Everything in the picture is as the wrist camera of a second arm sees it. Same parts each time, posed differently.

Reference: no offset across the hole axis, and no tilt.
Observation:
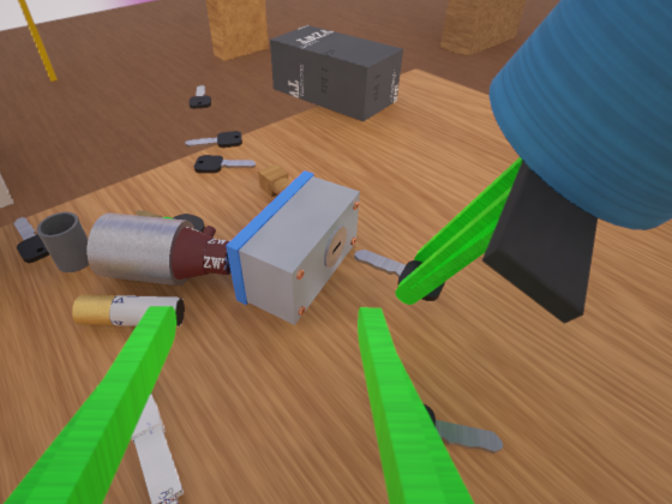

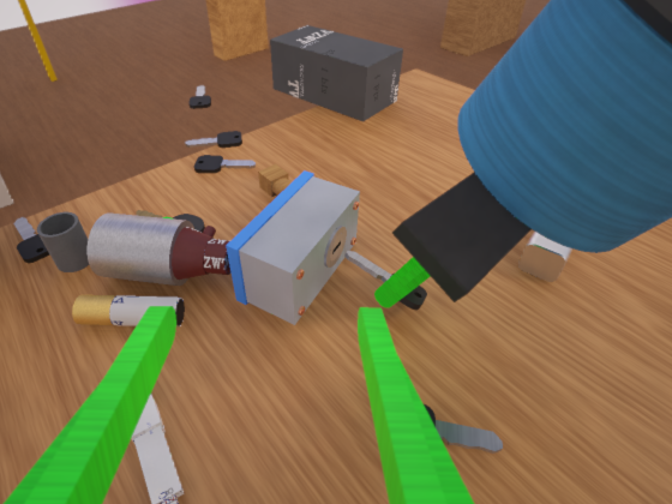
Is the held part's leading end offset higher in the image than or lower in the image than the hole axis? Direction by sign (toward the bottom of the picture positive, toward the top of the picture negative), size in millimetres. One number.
1.1
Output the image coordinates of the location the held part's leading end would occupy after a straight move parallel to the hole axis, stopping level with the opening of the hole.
[336, 249]

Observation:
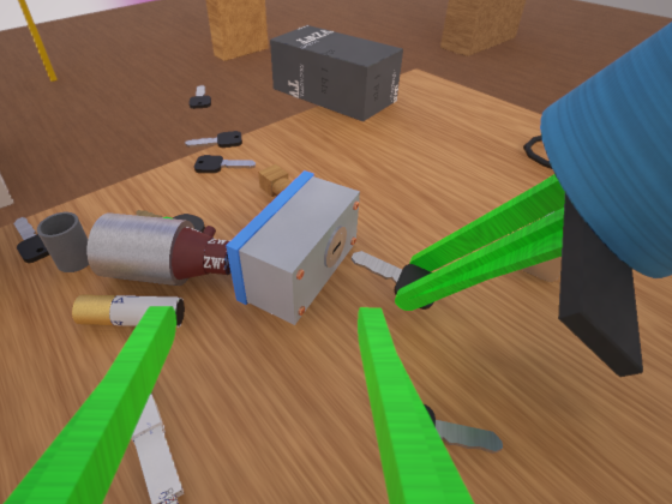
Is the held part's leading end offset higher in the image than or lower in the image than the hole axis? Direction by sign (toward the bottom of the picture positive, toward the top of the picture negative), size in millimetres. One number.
1.4
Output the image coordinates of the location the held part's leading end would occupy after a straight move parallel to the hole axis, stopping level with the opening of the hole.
[335, 249]

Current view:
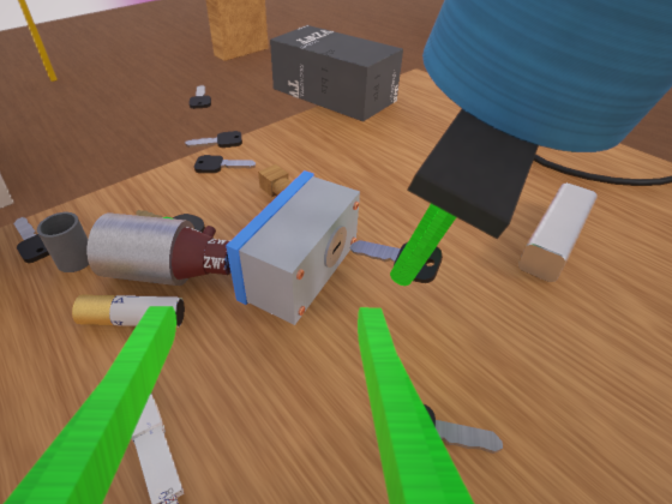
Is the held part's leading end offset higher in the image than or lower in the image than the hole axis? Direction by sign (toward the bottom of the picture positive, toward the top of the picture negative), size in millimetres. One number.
-2.7
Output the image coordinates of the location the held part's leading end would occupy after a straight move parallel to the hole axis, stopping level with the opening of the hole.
[339, 242]
